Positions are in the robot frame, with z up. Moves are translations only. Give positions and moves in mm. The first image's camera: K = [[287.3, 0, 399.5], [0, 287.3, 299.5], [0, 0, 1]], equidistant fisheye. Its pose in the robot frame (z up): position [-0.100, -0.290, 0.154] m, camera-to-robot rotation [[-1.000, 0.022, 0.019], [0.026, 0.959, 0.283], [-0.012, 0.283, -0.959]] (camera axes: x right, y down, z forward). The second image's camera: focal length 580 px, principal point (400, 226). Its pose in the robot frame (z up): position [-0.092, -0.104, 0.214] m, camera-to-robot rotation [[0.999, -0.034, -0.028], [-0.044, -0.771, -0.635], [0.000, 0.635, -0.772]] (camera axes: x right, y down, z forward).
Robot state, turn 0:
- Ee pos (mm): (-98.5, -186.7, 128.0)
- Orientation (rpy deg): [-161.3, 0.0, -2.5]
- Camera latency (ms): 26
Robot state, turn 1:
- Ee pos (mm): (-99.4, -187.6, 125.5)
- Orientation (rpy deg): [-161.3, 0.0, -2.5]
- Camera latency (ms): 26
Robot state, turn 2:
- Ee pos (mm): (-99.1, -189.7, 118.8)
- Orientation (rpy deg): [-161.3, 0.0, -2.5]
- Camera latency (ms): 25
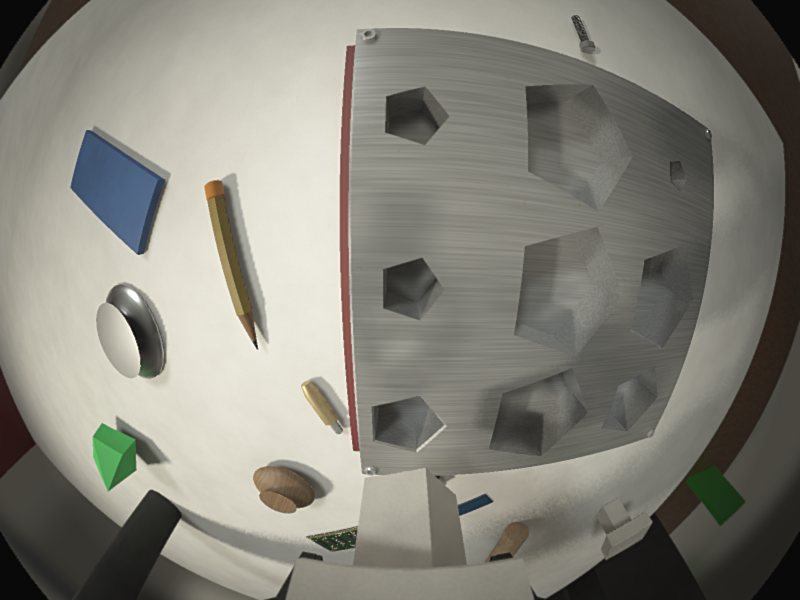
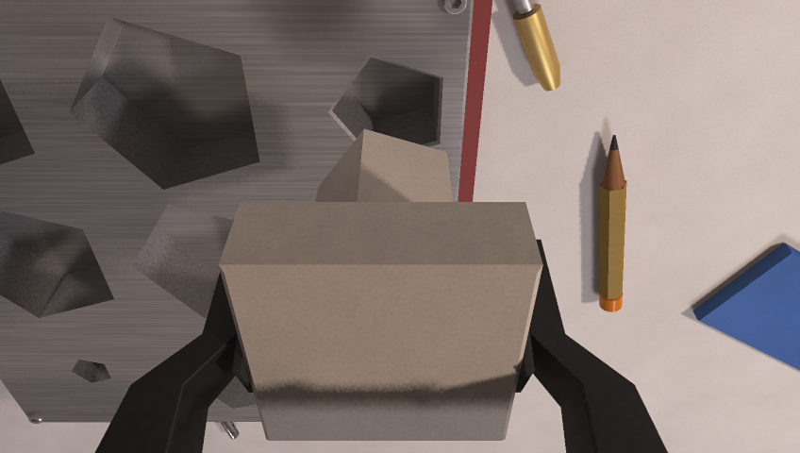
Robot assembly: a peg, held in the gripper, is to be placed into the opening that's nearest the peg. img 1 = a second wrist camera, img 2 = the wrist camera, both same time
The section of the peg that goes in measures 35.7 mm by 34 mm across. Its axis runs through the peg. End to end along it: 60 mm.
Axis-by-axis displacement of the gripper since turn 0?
(-0.6, -3.0, -9.2)
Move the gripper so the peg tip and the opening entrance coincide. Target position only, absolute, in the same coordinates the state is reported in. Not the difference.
(-99.0, -189.9, 77.9)
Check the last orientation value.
[-161.3, 0.0, -2.5]
